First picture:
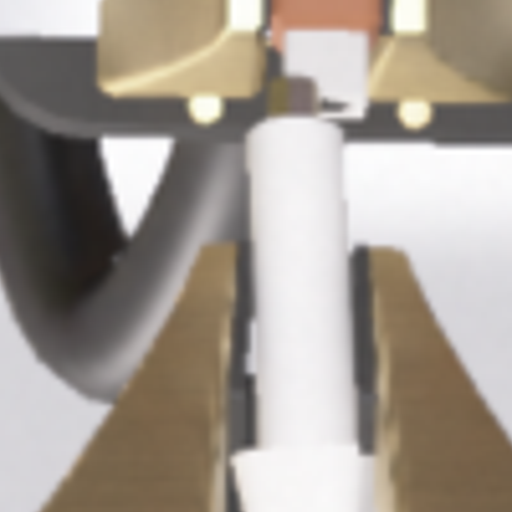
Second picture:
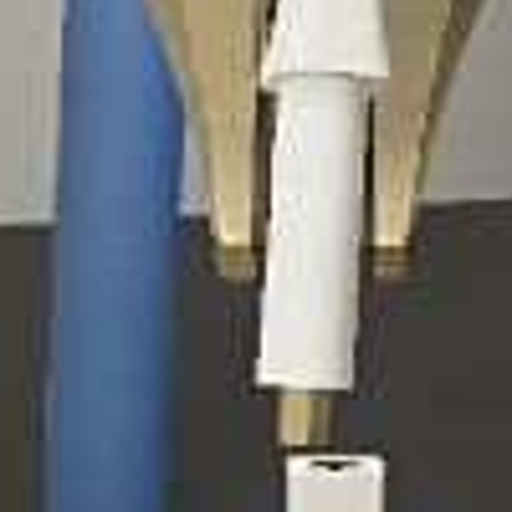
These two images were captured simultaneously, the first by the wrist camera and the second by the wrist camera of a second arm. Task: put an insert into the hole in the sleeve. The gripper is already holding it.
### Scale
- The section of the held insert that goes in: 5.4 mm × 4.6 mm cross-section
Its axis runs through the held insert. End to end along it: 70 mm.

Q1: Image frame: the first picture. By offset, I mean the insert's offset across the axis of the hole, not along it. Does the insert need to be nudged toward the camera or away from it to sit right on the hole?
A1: Away from it
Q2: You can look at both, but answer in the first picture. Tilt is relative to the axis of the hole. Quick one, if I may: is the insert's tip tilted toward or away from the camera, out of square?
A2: Away
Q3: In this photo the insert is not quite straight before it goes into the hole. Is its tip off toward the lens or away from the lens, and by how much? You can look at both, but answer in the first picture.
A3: Away from the lens, 7°
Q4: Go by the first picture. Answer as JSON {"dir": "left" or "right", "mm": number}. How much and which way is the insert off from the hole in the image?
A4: {"dir": "left", "mm": 3.1}
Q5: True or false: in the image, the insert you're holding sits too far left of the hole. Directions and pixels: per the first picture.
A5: True
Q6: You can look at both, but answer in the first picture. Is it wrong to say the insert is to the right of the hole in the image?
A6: Yes
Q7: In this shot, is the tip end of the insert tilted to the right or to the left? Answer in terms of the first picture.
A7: It's tilted to the left.
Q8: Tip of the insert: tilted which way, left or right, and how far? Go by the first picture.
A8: 4° to the left
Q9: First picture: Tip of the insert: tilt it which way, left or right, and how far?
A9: 4° to the right
